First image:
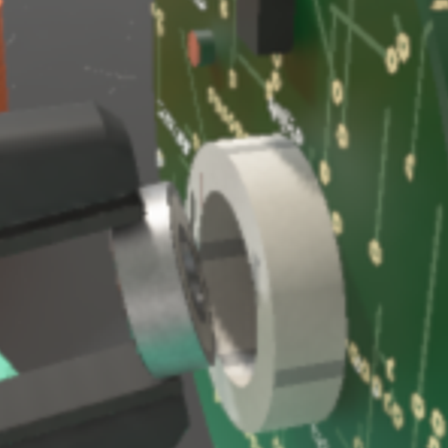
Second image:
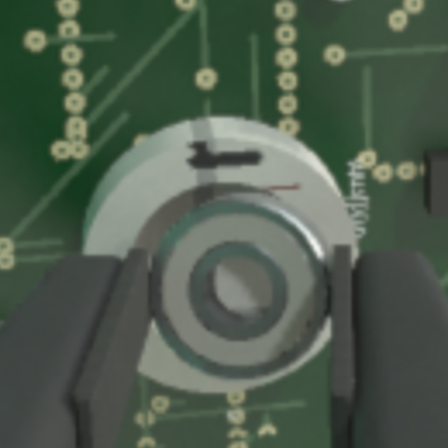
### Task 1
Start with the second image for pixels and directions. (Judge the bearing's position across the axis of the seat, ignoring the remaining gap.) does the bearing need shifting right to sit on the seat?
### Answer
no
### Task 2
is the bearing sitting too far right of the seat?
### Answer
yes
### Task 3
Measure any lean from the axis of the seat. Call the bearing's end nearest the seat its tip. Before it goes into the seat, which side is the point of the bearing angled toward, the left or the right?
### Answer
It's angled toward the right.
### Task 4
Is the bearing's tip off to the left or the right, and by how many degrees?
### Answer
The right, 12°
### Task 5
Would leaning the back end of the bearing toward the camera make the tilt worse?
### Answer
Yes
